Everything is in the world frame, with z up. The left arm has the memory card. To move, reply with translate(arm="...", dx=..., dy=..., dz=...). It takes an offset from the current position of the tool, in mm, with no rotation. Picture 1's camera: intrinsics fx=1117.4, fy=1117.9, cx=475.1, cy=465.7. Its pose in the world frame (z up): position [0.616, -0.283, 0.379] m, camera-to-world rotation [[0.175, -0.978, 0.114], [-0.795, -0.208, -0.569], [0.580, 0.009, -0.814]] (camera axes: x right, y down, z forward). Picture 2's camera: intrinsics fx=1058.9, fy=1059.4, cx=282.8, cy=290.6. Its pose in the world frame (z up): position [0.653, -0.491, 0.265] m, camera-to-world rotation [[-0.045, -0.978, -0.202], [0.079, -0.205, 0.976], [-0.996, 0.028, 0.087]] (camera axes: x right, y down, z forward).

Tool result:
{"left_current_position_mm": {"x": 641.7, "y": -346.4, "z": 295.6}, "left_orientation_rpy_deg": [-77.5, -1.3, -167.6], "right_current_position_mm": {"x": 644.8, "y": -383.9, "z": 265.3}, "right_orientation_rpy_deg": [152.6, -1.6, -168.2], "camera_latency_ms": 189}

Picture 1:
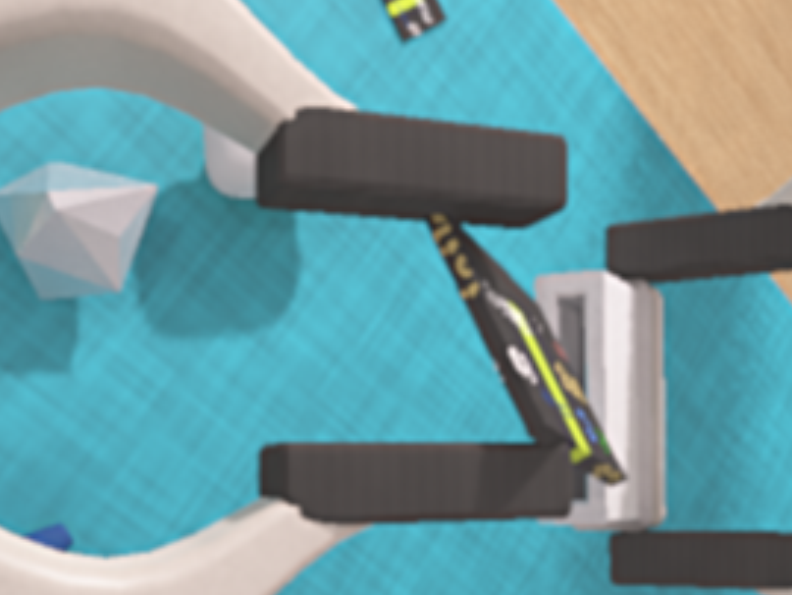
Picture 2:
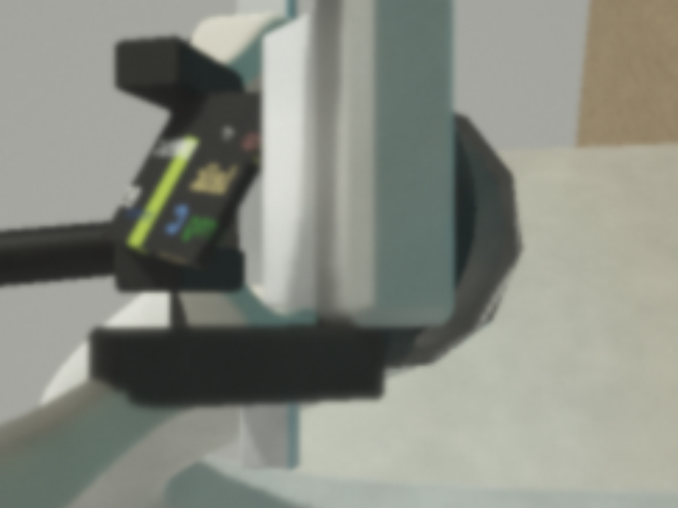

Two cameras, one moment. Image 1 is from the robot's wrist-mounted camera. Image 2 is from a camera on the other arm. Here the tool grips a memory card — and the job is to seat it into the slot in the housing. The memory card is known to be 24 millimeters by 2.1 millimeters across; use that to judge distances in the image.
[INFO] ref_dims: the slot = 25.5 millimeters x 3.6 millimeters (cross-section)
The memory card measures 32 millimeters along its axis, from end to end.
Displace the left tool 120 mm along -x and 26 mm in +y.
translate(arm="left", dx=-120.0, dy=26.0, dz=0.0)
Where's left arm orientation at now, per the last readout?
[-77.5, -1.3, -167.6]
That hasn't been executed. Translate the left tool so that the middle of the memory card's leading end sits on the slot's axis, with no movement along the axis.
translate(arm="left", dx=-0.2, dy=1.6, dz=-2.7)
